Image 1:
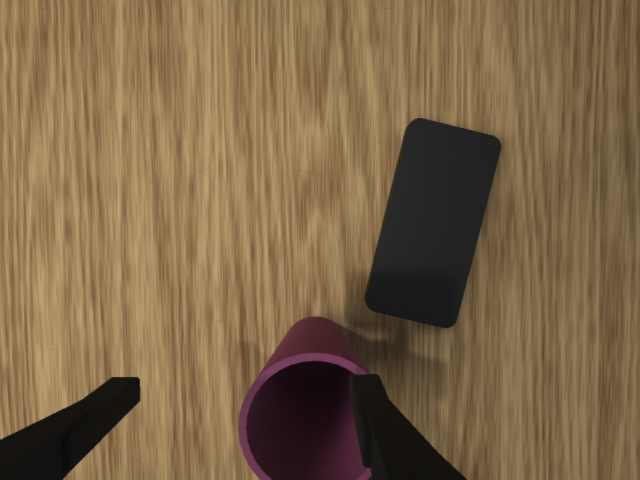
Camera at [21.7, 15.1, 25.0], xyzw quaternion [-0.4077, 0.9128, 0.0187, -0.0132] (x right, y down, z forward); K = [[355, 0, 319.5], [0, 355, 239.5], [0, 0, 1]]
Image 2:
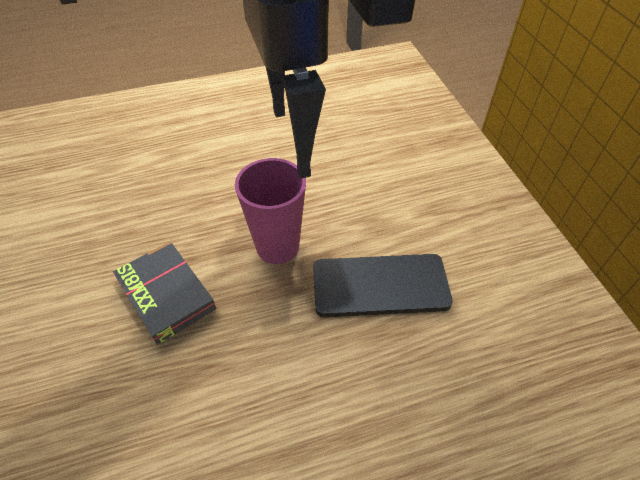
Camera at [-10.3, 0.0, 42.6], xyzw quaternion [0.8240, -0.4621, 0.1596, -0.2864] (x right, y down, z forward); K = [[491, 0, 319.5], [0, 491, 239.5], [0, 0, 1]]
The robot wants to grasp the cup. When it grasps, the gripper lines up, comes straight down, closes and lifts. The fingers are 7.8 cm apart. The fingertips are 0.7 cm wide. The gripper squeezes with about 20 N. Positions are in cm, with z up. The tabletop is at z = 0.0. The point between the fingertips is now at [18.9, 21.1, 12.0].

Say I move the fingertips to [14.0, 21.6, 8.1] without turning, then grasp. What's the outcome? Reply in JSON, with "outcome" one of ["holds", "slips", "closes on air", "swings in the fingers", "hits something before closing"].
{"outcome": "holds"}
